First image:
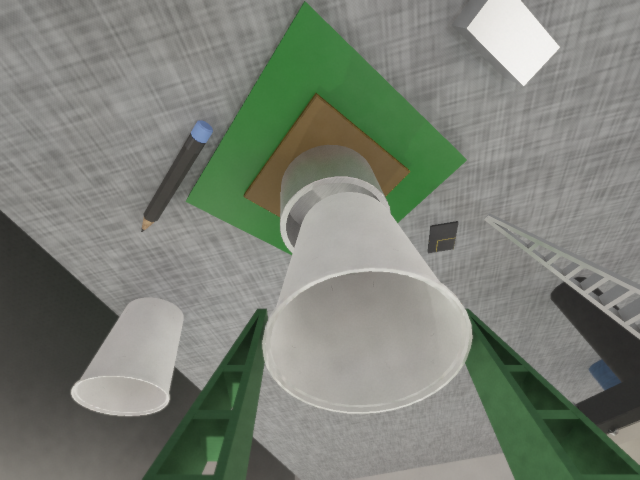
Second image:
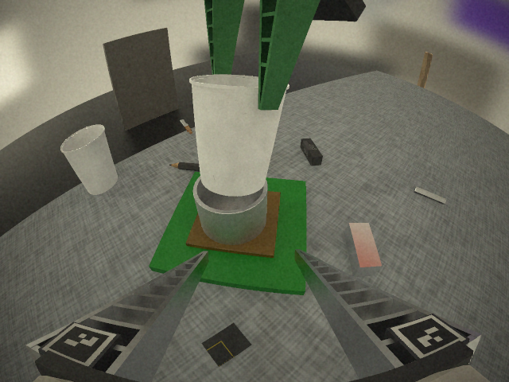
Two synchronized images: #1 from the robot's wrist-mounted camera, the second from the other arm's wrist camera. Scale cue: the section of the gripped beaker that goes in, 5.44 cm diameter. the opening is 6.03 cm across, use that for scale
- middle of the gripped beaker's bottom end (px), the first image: [347, 236]
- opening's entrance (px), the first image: [336, 227]
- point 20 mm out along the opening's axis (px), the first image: [340, 248]
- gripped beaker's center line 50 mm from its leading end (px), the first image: [356, 293]
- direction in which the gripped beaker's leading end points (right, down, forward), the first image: [0.00, -0.50, 0.87]
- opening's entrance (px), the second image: [230, 185]
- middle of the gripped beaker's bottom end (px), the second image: [233, 177]
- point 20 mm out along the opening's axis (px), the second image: [228, 167]
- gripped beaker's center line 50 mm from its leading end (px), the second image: [236, 120]
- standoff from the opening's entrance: 11.9 mm
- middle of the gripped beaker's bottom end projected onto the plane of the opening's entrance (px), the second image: [233, 188]
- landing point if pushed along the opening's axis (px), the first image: [344, 224]
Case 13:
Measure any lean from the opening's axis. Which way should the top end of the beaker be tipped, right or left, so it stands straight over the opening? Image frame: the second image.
It should be tipped left.
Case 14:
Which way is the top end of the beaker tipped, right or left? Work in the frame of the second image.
It's tipped right.
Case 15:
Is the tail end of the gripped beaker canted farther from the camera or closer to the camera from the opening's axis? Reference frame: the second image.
farther
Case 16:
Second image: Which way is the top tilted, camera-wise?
Away from the camera.
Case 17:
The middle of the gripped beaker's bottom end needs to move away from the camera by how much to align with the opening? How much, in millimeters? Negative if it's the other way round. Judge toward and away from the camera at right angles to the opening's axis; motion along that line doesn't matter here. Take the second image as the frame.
+4.0
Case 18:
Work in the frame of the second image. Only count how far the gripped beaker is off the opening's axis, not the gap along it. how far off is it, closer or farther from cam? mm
closer, 4.0 mm
